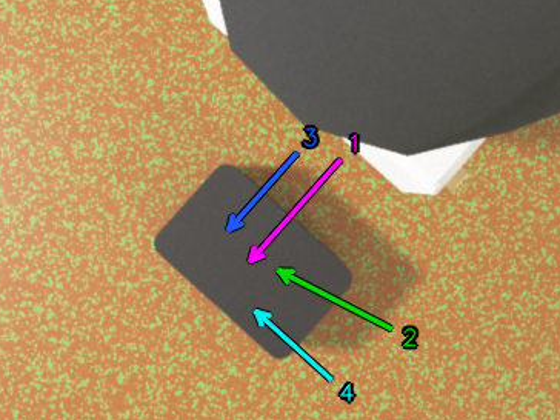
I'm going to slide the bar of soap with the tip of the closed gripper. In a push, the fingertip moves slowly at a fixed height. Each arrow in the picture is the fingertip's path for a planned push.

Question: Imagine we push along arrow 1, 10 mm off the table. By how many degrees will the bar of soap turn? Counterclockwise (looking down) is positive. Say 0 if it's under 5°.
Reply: 0
